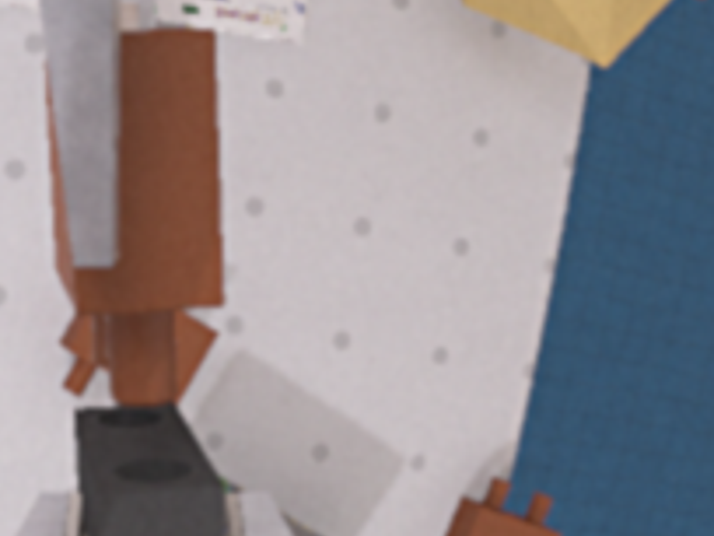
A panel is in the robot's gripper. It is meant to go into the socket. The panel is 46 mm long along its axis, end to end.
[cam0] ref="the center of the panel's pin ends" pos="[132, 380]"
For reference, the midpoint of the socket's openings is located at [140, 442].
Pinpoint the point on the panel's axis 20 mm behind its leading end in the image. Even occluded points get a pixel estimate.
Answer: [126, 235]

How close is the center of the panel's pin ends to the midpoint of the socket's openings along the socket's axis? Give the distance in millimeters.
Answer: 8.1 mm

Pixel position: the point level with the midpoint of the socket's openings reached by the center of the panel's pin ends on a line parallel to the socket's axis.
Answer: [134, 436]

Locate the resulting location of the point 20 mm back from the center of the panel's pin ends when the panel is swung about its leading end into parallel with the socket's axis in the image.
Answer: [128, 236]

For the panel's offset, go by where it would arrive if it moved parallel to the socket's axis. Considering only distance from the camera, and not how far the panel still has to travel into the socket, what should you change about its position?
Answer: Move it closer to the camera

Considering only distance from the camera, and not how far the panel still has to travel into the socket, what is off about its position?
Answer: It is too far from the camera

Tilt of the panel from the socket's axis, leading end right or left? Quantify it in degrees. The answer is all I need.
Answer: right, 1°

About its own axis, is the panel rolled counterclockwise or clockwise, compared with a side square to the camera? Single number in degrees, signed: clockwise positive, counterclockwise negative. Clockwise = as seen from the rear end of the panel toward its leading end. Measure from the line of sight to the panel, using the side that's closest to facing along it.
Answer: -6

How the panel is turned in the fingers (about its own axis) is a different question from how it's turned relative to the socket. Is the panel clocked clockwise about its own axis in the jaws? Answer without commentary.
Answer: no
